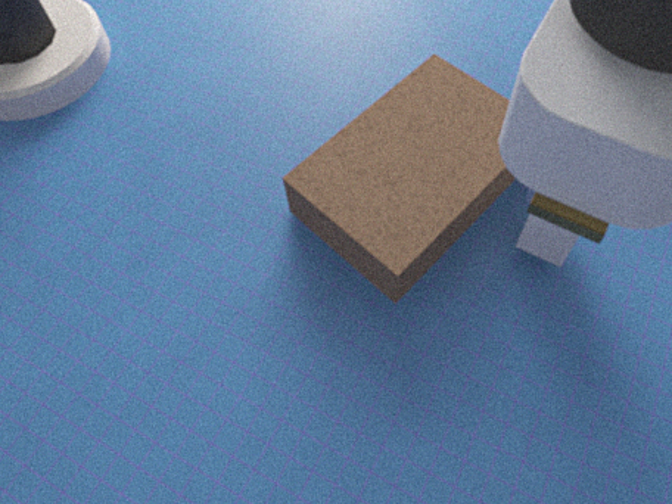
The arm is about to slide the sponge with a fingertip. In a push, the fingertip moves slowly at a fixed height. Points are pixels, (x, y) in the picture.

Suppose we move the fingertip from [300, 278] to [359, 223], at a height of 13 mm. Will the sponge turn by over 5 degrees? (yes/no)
no
